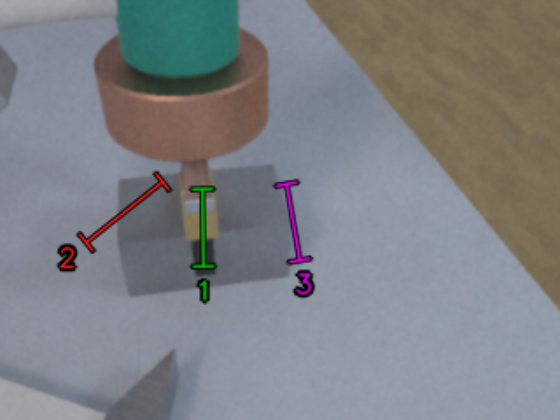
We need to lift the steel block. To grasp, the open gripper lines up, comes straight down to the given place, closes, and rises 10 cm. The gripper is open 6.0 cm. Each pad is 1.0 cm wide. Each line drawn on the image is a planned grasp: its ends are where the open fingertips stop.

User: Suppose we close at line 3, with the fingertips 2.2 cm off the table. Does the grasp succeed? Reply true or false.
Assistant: false
